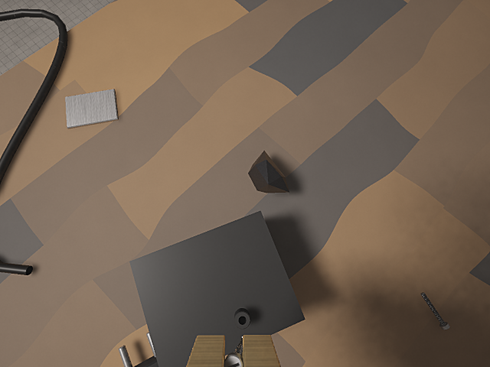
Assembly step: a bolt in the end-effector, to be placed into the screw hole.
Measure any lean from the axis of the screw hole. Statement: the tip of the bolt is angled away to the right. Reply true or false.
true

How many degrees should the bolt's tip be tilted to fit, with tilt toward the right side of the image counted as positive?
-10.4°

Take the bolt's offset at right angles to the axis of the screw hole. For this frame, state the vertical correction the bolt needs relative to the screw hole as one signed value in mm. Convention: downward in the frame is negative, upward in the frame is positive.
-2.6 mm

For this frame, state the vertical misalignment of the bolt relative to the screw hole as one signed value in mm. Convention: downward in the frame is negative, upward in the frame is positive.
+2.6 mm

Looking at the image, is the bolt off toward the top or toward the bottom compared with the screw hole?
It's off toward the top of the image.
